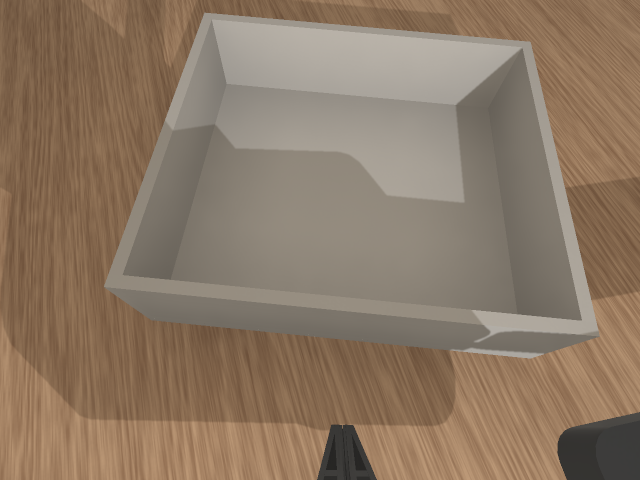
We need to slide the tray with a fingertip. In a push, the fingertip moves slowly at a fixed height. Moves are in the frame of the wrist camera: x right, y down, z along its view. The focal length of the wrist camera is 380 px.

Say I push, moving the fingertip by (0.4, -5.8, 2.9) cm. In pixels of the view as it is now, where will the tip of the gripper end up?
(347, 247)

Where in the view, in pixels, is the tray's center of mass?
(352, 180)

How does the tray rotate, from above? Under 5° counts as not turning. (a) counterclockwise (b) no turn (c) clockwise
b
